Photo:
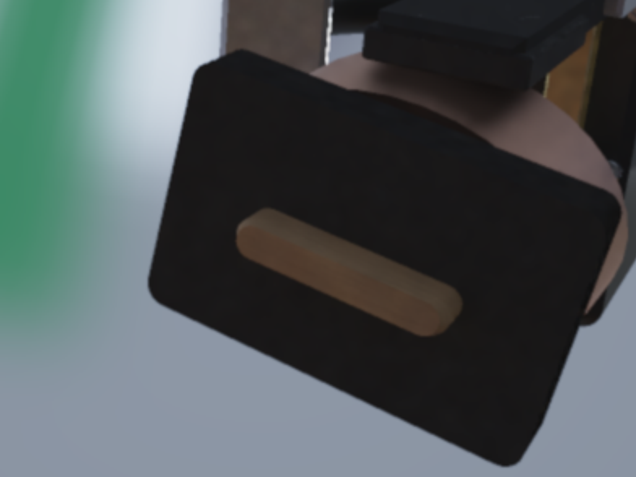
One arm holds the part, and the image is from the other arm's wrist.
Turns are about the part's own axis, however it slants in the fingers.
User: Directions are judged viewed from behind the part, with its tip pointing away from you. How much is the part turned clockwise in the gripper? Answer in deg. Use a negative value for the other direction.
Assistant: -9
